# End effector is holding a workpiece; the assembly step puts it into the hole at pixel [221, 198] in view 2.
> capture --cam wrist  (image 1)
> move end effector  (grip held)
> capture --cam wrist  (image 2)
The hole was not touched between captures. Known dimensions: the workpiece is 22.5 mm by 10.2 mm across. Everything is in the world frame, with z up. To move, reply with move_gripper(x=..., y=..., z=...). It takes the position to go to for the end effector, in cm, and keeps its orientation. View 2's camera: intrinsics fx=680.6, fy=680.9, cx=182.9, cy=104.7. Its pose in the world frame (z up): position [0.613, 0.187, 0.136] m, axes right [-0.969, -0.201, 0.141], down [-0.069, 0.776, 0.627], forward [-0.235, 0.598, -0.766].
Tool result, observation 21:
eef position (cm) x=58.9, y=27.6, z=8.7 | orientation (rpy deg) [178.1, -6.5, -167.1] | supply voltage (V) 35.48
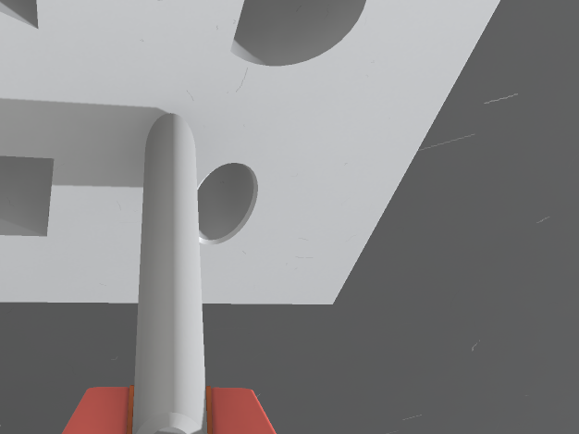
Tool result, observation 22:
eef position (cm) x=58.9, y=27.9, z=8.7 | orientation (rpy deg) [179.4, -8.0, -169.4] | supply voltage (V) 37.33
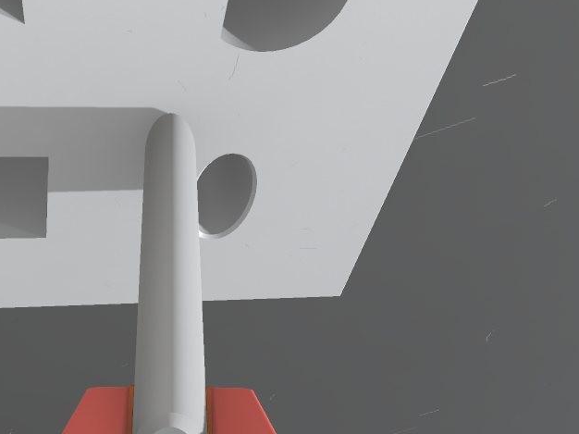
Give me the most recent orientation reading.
[179.4, -8.0, -169.4]
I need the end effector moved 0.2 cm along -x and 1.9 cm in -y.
move_gripper(x=58.7, y=26.0, z=8.7)
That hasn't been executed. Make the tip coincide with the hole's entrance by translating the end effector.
move_gripper(x=57.5, y=29.2, z=8.6)
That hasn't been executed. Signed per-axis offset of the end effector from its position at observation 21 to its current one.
x=0.0, y=0.3, z=0.0
